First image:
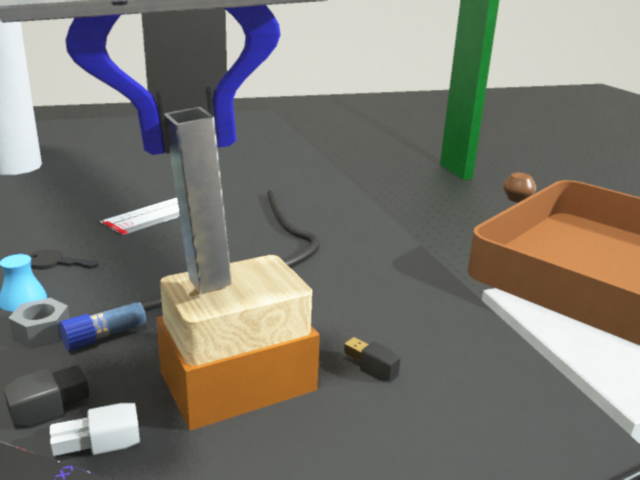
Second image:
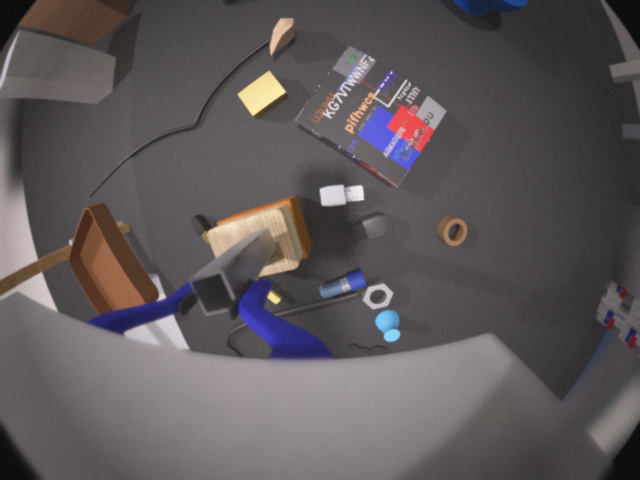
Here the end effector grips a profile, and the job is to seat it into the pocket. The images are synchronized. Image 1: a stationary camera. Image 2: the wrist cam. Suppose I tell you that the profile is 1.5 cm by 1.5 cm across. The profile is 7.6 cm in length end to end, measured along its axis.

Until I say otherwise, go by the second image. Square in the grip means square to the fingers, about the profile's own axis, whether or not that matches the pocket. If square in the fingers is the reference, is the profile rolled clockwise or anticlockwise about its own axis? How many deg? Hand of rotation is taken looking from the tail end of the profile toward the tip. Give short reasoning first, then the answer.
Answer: Across its tip, its midline runs from [258, 230] to [266, 252]
Square in the fingers, that would run from [261, 230] to [263, 252]
So it's rolled about 16° anticlockwise
Final answer: 16° anticlockwise
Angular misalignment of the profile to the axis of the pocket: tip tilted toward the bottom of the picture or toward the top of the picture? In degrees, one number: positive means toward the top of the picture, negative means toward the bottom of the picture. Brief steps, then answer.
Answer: Tip at [262, 241]
50 mm back along its center line: [236, 268]
If it were straight, that would be at [229, 275]
The difference has a component of 7.3 px toward the top of the picture
At about 2.06 px/mm, that's 7.3 / 2.06 = 3.5 mm
Its tail end leans asin(3.5 / 50) = 4° that way, so its tip points toward the bottom of the picture
Final answer: -4
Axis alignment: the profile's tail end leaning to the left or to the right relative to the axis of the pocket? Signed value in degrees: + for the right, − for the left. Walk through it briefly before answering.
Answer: Tip at [262, 241]
50 mm back along its center line: [236, 268]
If it were straight, that would be at [229, 275]
The difference has a component of 7.5 px to the right
At about 2.01 px/mm, that's 7.5 / 2.01 = 3.7 mm
Its tail end leans asin(3.7 / 50) = 4° that way, so its tip points to the left
Final answer: 4
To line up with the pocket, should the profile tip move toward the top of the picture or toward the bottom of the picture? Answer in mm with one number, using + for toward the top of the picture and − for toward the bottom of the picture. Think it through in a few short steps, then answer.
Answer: Tip at [262, 241], pocket at [271, 254]
Gap along the axis ≈ 7.7 mm
Pushed straight in, it lands at [265, 238]
Its miss has a component of 16.8 px toward the top of the picture
Scale that way ≈ 1.4 px/mm
Offset = 16.8 / 1.4 = 12.0 mm
Final answer: -12.0
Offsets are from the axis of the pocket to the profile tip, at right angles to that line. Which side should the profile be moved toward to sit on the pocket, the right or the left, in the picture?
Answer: right
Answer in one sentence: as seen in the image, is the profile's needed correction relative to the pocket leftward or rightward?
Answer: Its needed correction is rightward.
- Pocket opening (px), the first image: [201, 283]
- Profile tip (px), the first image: [210, 281]
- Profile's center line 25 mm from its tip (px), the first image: [203, 231]
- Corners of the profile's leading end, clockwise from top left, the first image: [188, 278], [219, 268], [233, 284], [200, 295]
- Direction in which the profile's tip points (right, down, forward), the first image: [0.02, 0.86, 0.51]
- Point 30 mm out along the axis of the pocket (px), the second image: [258, 273]
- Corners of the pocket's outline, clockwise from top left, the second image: [257, 247], [278, 241], [285, 262], [265, 267]
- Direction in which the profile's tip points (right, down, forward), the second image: [-0.02, -0.21, 0.98]
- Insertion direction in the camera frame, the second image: [0.06, -0.28, 0.96]
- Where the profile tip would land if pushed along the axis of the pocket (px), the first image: [211, 296]
